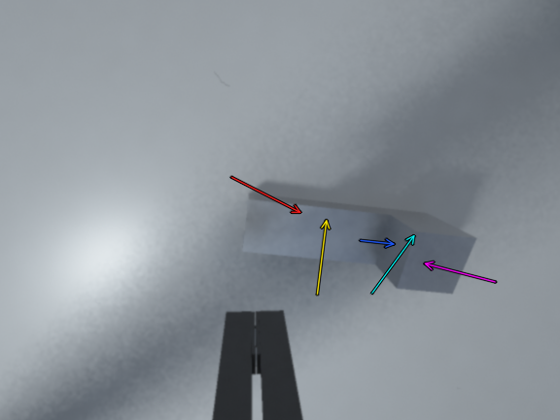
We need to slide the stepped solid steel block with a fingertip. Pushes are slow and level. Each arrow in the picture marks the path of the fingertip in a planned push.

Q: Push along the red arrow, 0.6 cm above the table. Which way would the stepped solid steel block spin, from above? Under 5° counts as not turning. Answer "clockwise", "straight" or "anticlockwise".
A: anticlockwise
